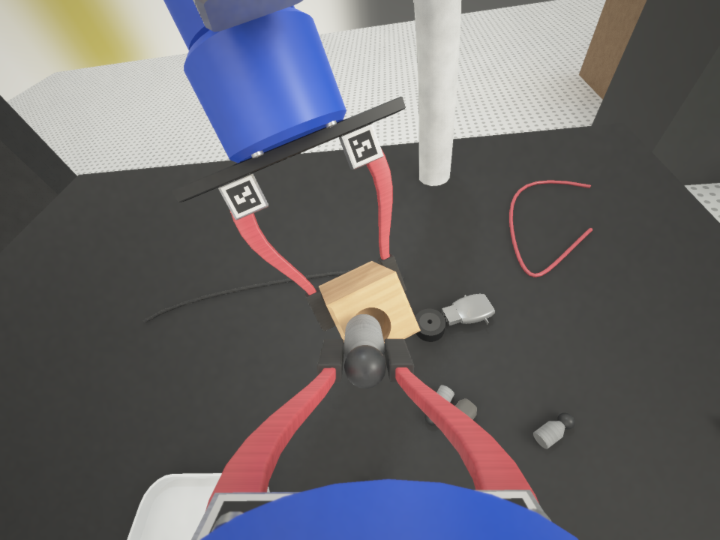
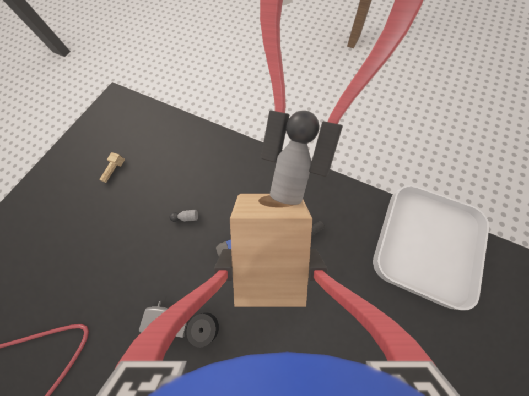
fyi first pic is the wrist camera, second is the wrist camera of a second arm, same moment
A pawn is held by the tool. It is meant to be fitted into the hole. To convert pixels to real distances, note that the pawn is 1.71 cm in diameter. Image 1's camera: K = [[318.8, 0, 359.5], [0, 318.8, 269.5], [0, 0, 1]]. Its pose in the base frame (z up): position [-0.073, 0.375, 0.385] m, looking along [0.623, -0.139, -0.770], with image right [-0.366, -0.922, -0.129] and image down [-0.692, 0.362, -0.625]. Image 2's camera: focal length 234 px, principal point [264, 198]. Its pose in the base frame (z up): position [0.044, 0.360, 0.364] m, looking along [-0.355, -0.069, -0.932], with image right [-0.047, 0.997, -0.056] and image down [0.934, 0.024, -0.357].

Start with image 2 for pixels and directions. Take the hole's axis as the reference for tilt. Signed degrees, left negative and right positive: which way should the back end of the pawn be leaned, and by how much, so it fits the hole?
-11°
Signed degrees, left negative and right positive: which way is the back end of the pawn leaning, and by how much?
+11°
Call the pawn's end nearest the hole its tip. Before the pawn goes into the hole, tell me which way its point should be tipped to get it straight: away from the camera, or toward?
Toward
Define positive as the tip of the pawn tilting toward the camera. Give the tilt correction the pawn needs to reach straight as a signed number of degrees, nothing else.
2
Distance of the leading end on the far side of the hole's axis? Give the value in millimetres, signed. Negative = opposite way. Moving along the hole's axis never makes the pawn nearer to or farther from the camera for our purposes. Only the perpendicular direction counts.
-1
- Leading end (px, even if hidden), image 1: [363, 330]
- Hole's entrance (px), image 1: [370, 327]
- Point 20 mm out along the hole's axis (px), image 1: [381, 342]
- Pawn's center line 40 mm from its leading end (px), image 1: [365, 371]
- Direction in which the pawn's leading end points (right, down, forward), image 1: [-0.01, -0.17, 0.99]
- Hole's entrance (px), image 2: [277, 200]
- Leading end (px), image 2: [285, 198]
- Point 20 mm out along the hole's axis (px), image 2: [278, 163]
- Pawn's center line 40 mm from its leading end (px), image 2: [304, 119]
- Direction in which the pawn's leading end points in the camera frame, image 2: [-0.19, 0.91, 0.36]
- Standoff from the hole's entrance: 2 mm
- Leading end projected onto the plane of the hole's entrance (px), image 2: [285, 201]
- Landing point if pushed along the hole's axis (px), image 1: [362, 329]
